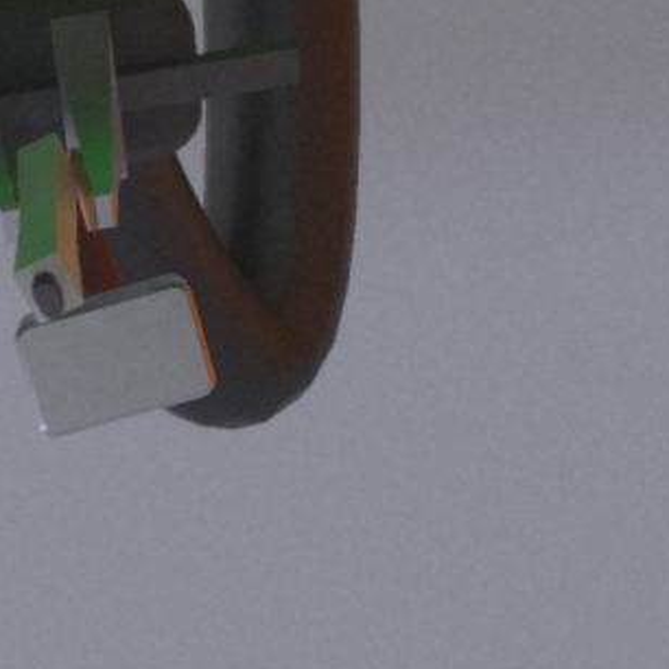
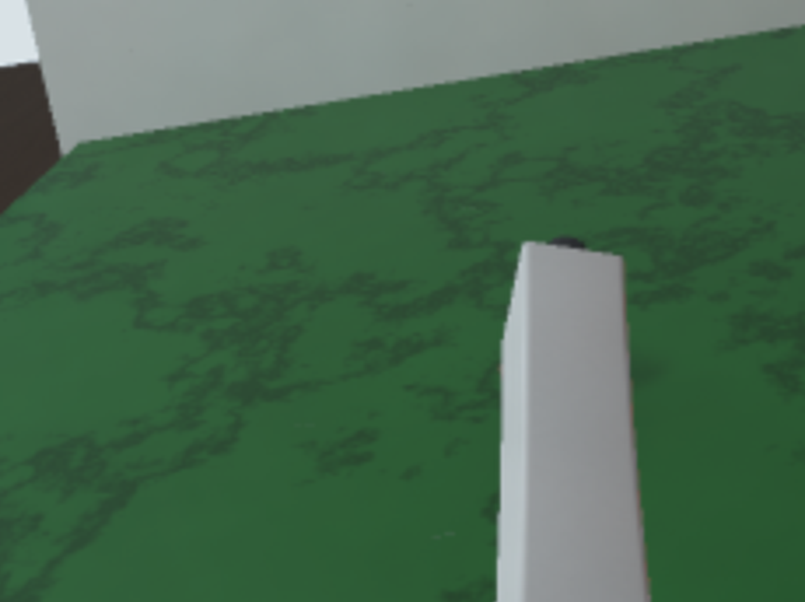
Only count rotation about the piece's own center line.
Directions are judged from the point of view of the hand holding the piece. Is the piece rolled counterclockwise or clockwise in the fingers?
clockwise

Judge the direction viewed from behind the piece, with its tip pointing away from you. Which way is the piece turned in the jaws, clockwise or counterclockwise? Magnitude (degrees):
clockwise, 19°

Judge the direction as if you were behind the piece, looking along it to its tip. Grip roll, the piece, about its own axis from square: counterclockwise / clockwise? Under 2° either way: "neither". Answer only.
clockwise
